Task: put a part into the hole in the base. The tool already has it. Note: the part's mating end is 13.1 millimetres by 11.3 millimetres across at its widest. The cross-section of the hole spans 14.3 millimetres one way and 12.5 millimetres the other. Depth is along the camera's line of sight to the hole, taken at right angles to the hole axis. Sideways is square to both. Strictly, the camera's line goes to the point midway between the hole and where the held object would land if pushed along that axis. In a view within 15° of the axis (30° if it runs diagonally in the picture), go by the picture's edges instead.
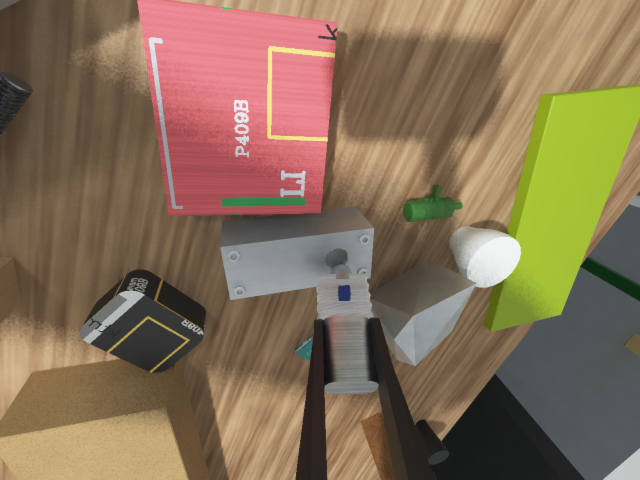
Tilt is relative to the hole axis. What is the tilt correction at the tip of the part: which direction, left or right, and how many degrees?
Left, 18°
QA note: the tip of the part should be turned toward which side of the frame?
Left
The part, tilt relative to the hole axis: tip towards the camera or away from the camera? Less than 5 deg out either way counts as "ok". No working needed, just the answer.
towards
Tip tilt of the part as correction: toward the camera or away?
As correction, the tip should be tilted 12° away from the camera.
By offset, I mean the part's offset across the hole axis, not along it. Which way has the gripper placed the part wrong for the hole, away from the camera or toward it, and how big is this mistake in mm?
Away from the camera, 4.5 mm.
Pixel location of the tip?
(341, 271)
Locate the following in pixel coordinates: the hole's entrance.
(336, 259)
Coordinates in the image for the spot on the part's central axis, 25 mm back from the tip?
(344, 312)
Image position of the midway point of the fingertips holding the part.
(345, 324)
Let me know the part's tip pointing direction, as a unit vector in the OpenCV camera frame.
[-0.02, -0.72, 0.69]
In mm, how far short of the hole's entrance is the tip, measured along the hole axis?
4.8 mm
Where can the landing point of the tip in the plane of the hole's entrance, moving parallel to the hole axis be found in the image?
(338, 266)
